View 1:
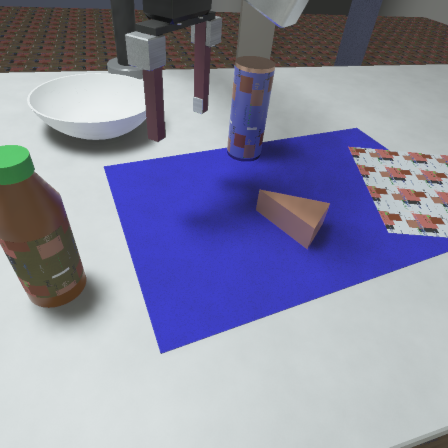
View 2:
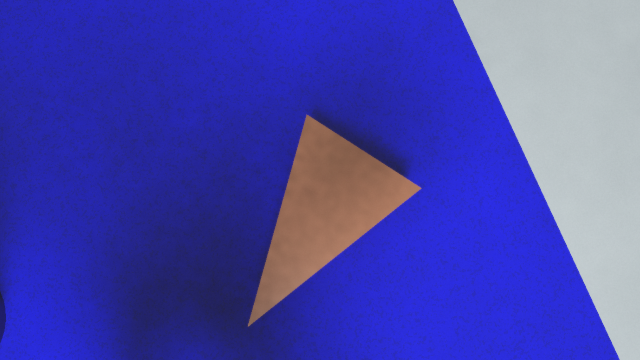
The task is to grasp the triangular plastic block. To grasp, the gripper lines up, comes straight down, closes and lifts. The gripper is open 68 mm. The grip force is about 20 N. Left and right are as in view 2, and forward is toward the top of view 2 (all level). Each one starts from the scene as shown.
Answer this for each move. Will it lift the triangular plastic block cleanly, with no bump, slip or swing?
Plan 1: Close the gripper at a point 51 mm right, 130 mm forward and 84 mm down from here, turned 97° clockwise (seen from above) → No.
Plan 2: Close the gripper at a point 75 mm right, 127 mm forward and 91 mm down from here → No.
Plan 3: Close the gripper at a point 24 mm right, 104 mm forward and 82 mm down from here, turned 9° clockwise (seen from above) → Yes.
